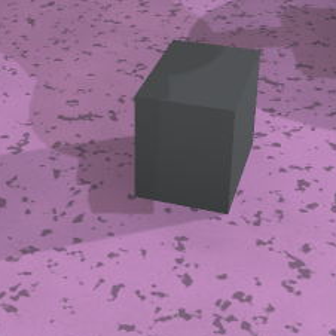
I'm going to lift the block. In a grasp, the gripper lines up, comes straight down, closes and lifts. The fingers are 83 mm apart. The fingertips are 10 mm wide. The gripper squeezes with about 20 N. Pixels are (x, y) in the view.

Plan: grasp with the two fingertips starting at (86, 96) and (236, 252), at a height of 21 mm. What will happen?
A finger catches its edge, and pushes it aside.
